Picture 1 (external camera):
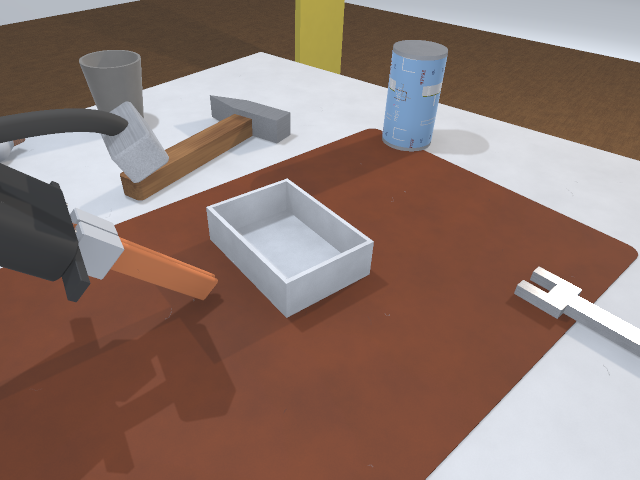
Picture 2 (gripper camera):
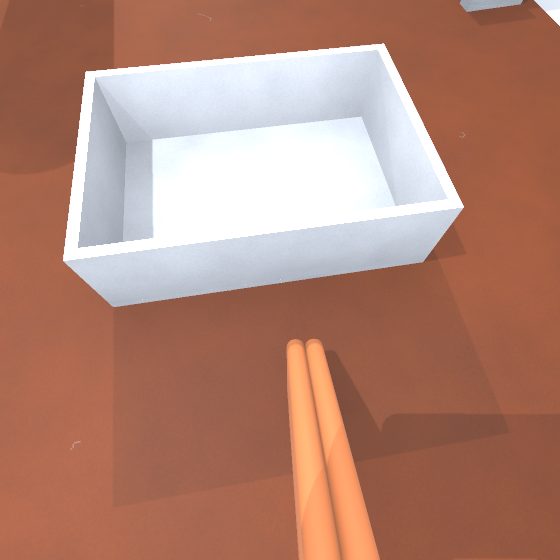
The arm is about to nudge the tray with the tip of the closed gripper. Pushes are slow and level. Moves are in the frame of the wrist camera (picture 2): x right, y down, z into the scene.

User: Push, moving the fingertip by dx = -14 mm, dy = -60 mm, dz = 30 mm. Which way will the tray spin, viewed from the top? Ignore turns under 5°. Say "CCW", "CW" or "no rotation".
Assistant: no rotation

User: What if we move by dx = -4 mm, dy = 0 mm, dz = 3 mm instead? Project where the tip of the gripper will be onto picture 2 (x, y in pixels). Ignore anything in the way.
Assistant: [291, 363]

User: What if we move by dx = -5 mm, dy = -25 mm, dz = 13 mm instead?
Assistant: [289, 293]
